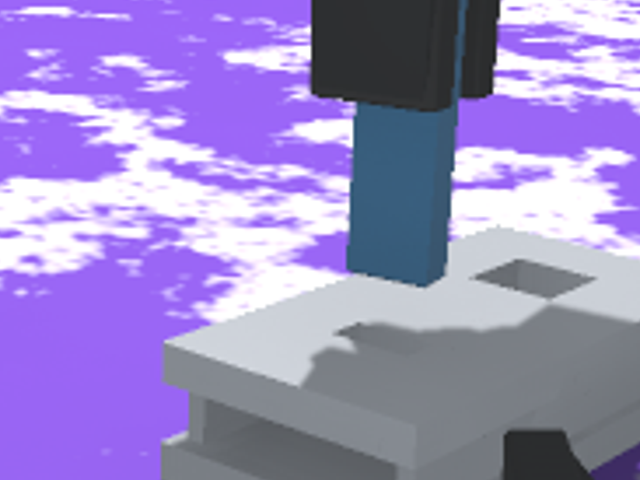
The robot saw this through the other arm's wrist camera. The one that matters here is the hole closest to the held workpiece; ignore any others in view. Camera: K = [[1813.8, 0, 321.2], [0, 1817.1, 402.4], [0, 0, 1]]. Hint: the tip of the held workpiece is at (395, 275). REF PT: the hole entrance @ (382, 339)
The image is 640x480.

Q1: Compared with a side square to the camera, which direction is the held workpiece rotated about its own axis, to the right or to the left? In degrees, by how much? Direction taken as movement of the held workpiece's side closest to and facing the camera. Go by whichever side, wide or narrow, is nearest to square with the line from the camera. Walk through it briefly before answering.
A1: Across its leading end, its midline runs from (359, 268) to (432, 283)
Square to the camera, that would run from (354, 273) to (436, 278)
So it's rolled about 27° to the left
Answer: left, 27°
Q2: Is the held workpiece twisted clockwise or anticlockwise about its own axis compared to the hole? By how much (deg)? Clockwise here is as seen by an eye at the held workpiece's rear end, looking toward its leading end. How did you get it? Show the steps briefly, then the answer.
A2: Across its leading end, its midline runs from (359, 268) to (432, 283)
Matched to the hole, that would run from (362, 266) to (429, 285)
So it's rolled about 8° anticlockwise
Answer: anticlockwise, 8°
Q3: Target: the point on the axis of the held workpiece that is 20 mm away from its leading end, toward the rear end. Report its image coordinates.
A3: (404, 137)
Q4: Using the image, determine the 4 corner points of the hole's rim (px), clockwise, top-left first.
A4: (330, 333), (359, 322), (434, 344), (406, 356)
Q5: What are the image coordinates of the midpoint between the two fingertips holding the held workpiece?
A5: (402, 95)
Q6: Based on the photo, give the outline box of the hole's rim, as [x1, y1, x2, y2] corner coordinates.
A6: [330, 322, 434, 356]
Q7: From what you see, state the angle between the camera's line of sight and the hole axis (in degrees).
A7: 70°
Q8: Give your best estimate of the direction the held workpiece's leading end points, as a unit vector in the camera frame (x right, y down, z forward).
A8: [-0.05, 0.93, 0.37]
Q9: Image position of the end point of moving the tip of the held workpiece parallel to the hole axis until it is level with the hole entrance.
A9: (391, 333)
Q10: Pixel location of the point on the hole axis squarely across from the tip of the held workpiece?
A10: (386, 281)
